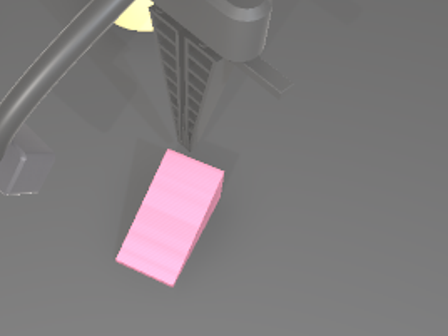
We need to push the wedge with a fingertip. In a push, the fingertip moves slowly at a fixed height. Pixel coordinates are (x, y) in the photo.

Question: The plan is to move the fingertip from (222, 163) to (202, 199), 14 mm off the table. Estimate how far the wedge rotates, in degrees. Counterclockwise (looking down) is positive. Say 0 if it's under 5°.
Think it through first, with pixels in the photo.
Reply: In the photo, it goes mostly down.
The center of mass is at (177, 208).
The push's line passes right of the center of mass.
Pushing down, right of the center of mass, turns it clockwise.
Answer: -23
